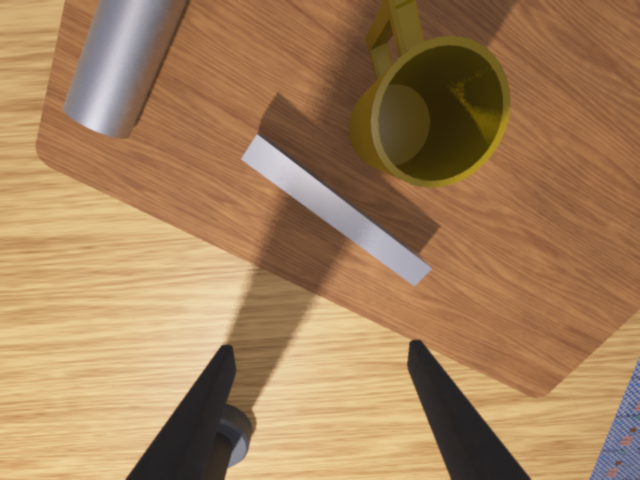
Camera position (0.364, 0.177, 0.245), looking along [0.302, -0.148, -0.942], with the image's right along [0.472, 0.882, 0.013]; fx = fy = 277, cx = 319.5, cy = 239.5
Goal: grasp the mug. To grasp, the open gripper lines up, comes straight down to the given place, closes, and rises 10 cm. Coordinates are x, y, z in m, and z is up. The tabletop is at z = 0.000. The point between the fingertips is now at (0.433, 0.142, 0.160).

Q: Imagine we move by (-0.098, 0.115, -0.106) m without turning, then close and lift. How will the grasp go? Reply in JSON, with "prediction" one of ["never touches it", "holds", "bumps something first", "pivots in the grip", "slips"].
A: {"prediction": "holds"}

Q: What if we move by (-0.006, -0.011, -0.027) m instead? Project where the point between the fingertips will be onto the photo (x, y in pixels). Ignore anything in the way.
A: (295, 314)

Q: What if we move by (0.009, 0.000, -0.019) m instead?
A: (330, 339)

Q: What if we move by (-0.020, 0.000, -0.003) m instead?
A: (296, 313)

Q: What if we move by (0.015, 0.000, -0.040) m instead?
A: (333, 320)
